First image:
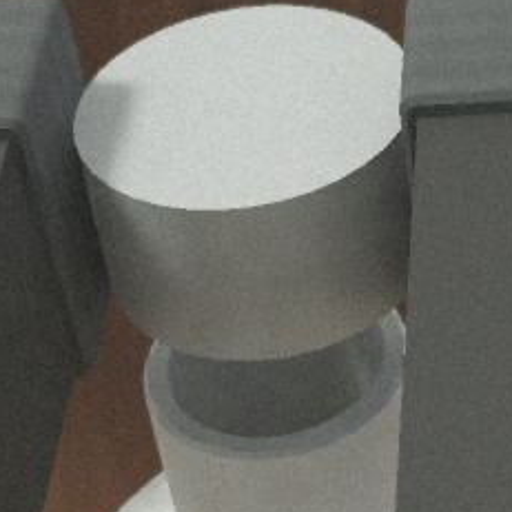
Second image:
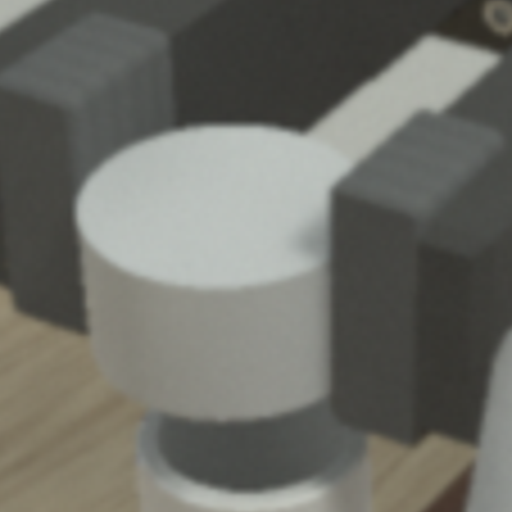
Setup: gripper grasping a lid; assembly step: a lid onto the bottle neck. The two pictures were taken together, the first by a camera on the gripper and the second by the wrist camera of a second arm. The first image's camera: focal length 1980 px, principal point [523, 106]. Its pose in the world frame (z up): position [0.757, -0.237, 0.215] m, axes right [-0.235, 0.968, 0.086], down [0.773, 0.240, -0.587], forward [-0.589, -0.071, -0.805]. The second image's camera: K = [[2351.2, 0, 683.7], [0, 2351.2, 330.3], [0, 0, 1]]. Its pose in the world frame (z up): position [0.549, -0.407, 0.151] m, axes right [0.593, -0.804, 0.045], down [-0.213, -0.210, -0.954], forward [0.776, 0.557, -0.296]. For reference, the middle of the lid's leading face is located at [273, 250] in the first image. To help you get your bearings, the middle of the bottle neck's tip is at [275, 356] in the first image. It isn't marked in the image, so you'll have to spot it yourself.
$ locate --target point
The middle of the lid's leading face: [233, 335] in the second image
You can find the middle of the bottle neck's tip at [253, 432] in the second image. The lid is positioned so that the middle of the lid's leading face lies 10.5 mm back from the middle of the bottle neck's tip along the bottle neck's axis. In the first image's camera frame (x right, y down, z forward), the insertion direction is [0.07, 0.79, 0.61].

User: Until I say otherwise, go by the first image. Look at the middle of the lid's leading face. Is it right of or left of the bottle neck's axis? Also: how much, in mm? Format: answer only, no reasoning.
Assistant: Right, 1.3 mm
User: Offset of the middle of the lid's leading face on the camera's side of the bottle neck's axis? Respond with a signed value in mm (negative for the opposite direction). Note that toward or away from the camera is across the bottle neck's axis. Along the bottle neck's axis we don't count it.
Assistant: -0.1
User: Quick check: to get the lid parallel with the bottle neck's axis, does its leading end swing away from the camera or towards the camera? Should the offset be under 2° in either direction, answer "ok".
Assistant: ok
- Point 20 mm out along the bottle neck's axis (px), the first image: [235, 155]
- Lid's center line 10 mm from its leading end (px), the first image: [253, 143]
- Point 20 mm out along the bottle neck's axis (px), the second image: [244, 245]
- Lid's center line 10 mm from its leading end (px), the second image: [227, 240]
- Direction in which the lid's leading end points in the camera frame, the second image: [-0.06, 0.80, 0.60]
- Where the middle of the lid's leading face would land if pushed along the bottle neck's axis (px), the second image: [238, 430]
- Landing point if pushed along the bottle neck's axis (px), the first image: [292, 352]
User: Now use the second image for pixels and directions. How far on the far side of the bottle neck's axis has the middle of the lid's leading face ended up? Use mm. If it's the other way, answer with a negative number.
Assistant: 0.4
